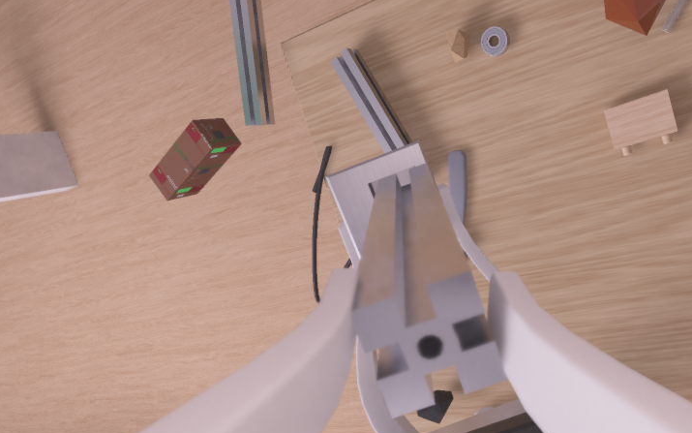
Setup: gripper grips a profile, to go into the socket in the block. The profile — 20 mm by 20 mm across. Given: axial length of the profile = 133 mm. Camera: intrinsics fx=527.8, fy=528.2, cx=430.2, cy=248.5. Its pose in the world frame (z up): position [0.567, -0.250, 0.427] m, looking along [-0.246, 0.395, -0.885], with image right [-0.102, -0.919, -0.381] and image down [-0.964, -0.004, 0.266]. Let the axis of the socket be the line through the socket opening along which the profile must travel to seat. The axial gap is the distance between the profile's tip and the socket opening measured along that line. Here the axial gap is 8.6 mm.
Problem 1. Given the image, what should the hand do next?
Swing the profile's back end 7° up in the image, pivoting on its tip. Move the profile 4.2 mm left and 2.0 mm down in the image. Then slide it straight in.

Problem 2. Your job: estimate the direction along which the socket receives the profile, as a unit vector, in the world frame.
[-0.08, 0.43, -0.90]

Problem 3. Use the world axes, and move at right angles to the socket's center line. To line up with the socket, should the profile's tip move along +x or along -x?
-x

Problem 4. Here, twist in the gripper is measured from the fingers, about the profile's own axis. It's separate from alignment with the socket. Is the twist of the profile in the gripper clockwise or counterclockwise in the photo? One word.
counterclockwise

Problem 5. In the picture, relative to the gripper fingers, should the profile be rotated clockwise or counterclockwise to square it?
It should be rotated clockwise.

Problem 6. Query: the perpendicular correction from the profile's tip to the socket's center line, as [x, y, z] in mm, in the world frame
[-1.5, 3.9, 2.0]

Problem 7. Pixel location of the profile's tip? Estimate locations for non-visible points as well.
[410, 194]

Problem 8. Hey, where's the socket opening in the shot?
[400, 198]

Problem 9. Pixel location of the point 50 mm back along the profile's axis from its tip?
[414, 223]

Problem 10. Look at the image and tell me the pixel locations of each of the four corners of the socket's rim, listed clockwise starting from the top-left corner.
[367, 183], [414, 165], [432, 212], [386, 230]

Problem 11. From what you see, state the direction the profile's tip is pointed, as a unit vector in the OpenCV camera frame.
[-0.06, -0.28, 0.96]

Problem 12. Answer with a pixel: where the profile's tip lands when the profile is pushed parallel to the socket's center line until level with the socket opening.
[410, 193]
